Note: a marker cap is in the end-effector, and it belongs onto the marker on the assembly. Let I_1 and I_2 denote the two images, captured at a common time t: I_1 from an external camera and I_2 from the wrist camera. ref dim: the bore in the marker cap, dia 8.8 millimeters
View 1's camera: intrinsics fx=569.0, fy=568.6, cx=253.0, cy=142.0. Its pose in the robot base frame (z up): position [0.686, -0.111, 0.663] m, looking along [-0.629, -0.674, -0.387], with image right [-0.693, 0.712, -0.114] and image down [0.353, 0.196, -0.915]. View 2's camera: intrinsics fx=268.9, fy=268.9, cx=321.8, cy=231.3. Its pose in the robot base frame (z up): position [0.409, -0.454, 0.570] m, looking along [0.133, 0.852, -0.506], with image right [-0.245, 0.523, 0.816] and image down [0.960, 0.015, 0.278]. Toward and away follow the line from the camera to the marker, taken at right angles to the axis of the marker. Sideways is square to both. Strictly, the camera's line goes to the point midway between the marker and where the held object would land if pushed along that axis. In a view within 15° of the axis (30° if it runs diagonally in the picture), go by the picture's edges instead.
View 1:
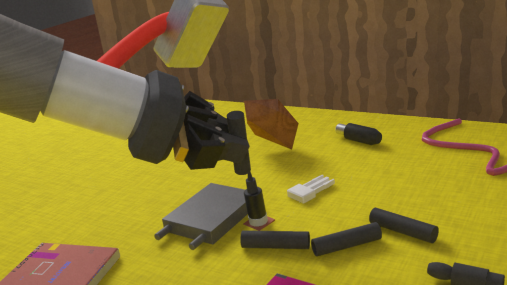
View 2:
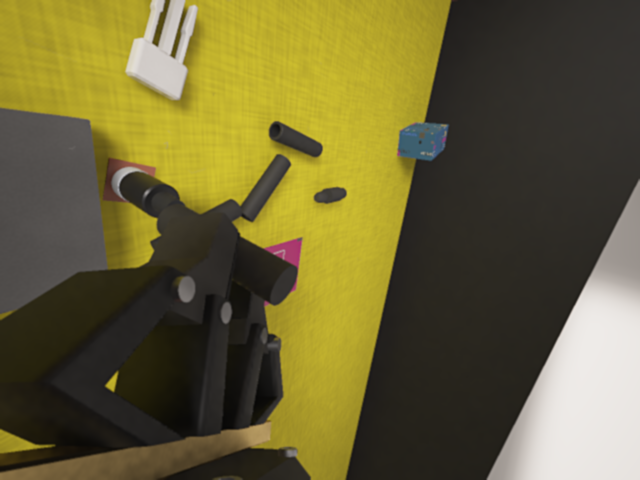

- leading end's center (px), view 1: (242,170)
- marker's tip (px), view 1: (249,171)
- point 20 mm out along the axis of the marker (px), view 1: (244,148)
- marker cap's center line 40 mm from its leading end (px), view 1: (236,125)
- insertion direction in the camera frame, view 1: [0.17, 0.89, 0.43]
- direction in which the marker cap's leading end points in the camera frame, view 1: [0.10, 0.83, 0.55]
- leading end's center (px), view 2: (173,220)
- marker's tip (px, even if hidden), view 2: (185,215)
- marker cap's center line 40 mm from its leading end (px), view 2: (261,271)
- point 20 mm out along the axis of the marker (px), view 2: (219,235)
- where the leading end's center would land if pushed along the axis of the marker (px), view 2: (172,219)
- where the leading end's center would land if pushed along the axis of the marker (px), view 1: (242,171)
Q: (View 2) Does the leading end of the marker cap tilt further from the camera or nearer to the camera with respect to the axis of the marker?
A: nearer
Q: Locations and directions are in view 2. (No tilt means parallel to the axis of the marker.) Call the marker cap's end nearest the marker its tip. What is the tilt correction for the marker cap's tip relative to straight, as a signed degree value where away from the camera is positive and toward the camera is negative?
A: +8°
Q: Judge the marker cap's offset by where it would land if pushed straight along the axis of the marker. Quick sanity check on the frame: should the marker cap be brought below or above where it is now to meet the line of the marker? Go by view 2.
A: Above
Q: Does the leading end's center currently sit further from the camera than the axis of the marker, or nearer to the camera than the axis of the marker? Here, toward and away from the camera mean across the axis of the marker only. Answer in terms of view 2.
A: nearer
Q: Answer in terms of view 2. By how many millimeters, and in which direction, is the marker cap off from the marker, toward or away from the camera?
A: 3.3 mm toward the camera
